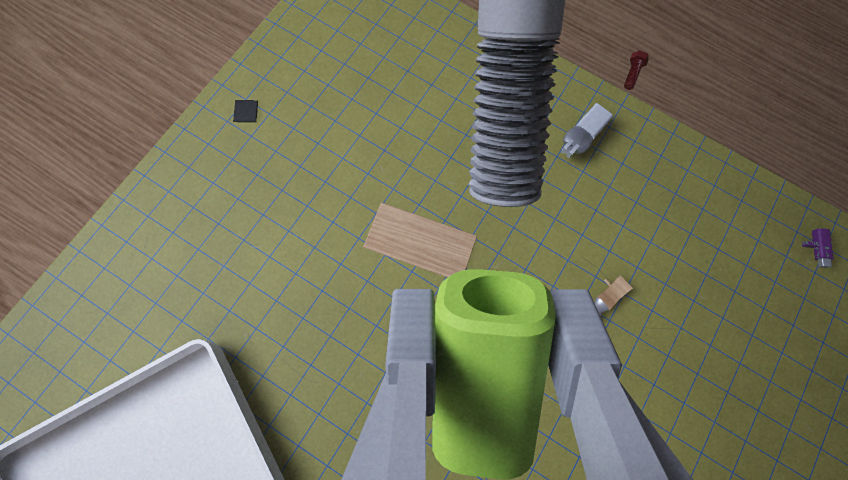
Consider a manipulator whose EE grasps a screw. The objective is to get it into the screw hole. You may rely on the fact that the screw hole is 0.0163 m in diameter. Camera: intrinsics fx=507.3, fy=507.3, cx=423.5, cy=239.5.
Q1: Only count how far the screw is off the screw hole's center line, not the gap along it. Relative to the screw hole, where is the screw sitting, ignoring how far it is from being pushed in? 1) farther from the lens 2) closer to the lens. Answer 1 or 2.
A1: 1
